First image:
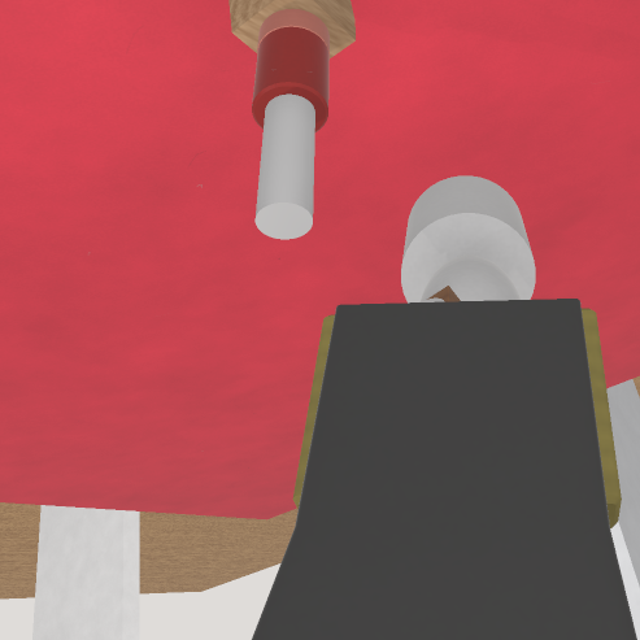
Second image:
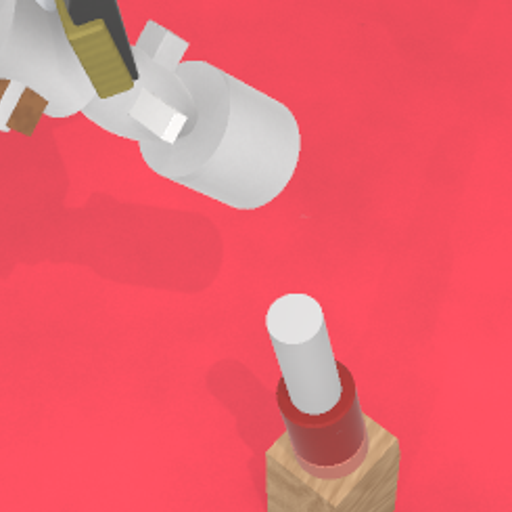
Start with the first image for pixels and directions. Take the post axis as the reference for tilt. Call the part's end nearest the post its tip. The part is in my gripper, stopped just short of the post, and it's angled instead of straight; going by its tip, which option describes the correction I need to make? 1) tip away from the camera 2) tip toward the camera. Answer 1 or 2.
2
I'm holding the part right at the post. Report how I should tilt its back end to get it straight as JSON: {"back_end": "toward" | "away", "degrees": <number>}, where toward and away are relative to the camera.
{"back_end": "away", "degrees": 30.3}
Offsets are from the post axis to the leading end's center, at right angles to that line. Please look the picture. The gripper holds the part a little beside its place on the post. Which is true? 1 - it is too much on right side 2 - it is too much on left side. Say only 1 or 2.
1
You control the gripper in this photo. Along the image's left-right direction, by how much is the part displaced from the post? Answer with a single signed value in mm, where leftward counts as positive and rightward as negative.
-33 mm
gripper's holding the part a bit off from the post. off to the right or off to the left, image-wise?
to the right
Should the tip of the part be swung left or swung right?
It should be swung left.
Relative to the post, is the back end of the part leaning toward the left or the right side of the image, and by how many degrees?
Toward the left side, 6.1 degrees
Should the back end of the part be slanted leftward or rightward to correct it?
It should be slanted rightward.
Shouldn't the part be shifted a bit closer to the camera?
No
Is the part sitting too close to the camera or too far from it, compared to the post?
Too close
